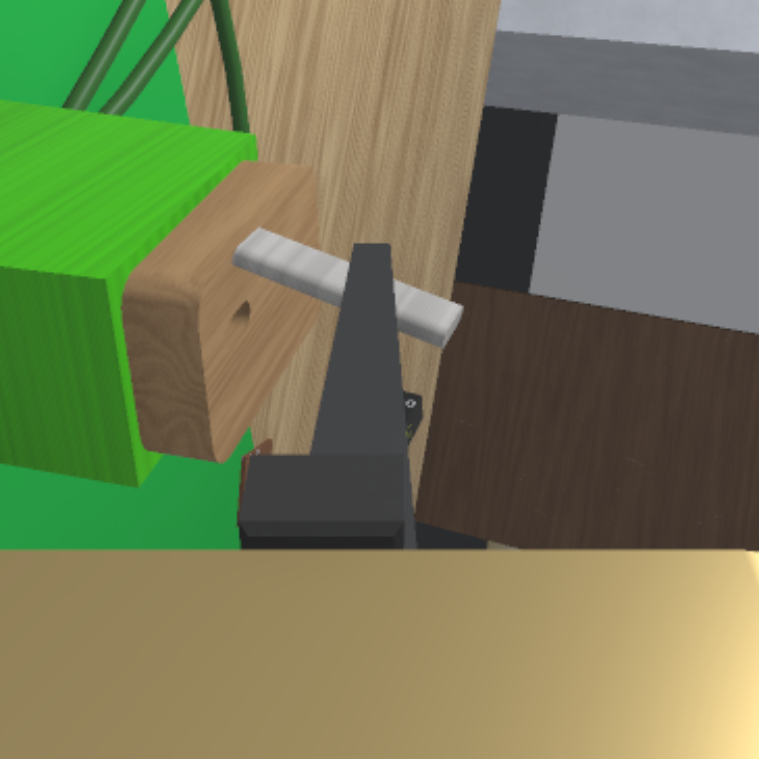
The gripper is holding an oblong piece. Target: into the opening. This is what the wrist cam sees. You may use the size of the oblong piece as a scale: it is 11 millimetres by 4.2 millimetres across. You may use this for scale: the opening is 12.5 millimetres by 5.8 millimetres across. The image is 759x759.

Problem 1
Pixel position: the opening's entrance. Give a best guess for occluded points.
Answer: (237,324)

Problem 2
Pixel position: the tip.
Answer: (246,246)

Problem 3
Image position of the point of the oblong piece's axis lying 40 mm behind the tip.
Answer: (448,325)

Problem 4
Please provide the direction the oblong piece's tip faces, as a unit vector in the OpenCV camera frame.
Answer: [-0.91, -0.33, 0.24]

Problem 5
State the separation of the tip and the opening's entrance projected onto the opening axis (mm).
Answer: 2.7 mm

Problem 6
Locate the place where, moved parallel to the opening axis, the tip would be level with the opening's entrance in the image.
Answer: (233,244)

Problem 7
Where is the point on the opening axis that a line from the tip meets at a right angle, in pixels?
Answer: (250,326)

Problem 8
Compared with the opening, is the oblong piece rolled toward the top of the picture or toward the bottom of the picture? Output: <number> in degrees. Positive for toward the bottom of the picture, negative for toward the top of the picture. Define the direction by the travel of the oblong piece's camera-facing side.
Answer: 0.2

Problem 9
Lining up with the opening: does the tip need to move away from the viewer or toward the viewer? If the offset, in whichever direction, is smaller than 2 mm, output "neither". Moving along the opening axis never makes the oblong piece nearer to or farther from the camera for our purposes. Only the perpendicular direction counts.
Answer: away

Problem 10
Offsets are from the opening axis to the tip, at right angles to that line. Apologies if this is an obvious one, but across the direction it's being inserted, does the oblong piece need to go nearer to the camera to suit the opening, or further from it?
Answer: further

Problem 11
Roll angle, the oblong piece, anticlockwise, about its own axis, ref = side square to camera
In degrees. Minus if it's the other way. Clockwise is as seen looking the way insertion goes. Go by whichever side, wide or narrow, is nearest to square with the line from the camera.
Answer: 35.5
